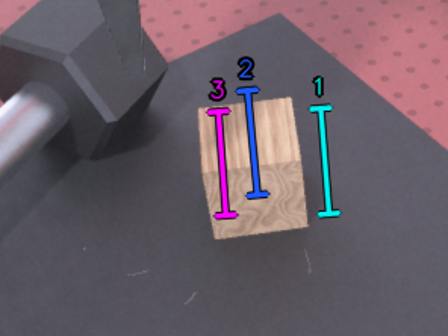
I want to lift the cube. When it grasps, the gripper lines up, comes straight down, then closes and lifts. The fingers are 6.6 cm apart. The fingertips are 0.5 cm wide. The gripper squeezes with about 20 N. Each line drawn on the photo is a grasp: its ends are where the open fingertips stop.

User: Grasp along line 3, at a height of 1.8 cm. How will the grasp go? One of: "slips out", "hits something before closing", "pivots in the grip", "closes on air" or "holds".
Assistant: holds
